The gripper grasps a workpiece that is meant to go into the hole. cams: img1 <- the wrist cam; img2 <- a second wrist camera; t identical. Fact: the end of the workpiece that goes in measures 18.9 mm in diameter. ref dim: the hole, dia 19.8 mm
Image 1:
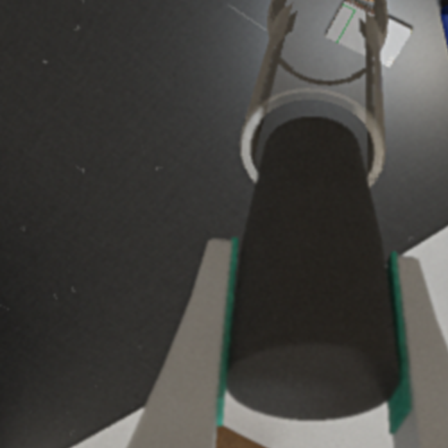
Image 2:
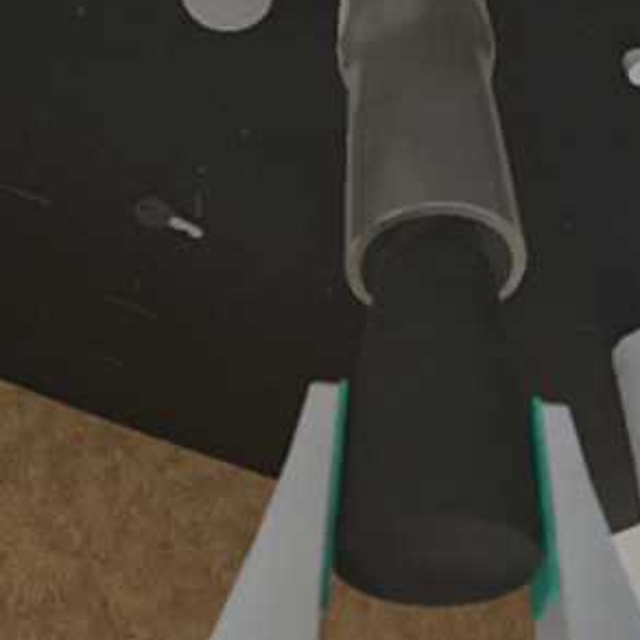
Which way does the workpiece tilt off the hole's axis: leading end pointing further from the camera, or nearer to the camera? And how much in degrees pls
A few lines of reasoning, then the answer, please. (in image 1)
If it were straight, the workpiece would be seen about 36° from end-on
It's seen about 42° from end-on
Its back end leans 42 - 36 = 6° further from the camera, so its leading end points nearer to the camera
Answer: nearer, 6°
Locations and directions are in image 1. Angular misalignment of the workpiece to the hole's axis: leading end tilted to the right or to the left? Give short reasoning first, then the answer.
Leading end at (312, 153)
30 mm back along its center line: (312, 319)
If it were straight, that would be at (294, 301)
The difference has a component of 19.8 px to the right
At about 8.3 px/mm, that's 19.8 / 8.3 = 2.4 mm
Its back end leans asin(2.4 / 30) = 5° that way, so its leading end points to the left
Answer: left
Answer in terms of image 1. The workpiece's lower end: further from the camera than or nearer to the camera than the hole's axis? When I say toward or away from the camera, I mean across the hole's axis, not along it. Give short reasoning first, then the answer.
Image 1: leading end at (312, 153), hole at (312, 153)
Image 2: leading end at (436, 281), hole at (436, 269)
Let g be the gap along the axis, d the offset away from image 1's camera, and s the offset to the right in image 1
s ≈ 0.0 mm
In image 1 it looks 0.0 mm out along the axis: 0.58 g + 0.81 d = 0.0
In image 2 it looks 1.4 mm out along the axis: 0.75 g - 0.65 d - 0.1 s = 1.4
Solving: g = 1.2 mm, d = -0.8 mm
Answer: nearer
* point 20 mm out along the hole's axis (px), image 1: (301, 241)
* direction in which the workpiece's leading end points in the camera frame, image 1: [0.00, -0.76, 0.65]
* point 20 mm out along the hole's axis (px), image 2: (448, 404)
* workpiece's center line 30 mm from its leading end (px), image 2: (436, 483)
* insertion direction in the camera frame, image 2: [-0.07, -0.83, 0.55]
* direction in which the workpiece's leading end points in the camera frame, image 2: [0.00, -0.76, 0.65]
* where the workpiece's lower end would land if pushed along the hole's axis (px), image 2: (435, 274)
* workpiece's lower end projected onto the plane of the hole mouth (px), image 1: (312, 149)
